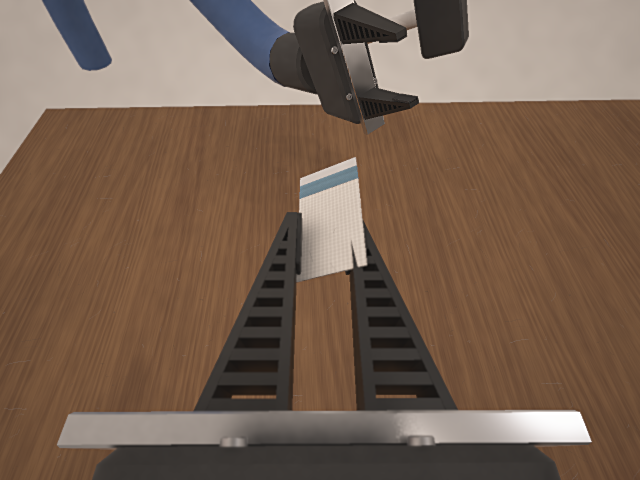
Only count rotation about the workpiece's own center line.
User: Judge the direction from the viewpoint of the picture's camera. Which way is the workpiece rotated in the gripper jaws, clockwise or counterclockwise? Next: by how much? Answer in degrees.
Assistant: Counterclockwise, 28°

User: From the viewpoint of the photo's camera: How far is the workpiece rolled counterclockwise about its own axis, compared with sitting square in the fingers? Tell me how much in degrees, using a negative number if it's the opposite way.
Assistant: +28

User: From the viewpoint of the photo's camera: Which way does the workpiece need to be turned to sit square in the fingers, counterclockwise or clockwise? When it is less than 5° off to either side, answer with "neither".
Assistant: Clockwise

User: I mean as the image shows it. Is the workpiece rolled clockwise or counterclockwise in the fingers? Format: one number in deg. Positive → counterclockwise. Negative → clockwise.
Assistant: +28
